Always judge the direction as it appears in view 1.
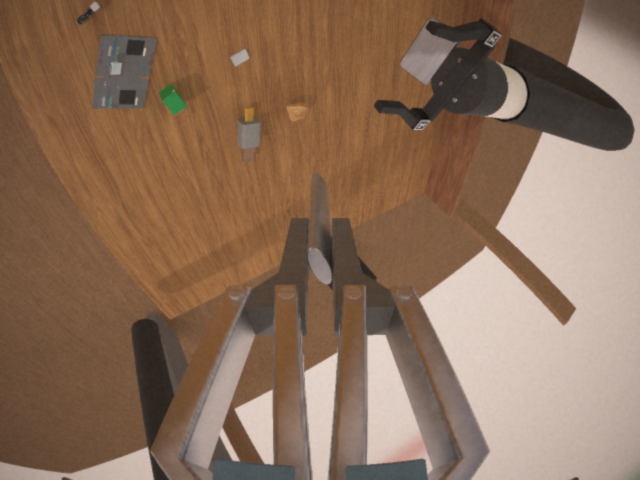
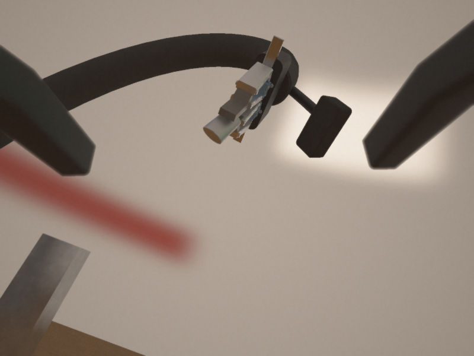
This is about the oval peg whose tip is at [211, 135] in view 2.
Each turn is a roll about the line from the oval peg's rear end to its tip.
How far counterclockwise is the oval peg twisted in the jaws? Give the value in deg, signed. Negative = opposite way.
18
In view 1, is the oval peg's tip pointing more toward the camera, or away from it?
away
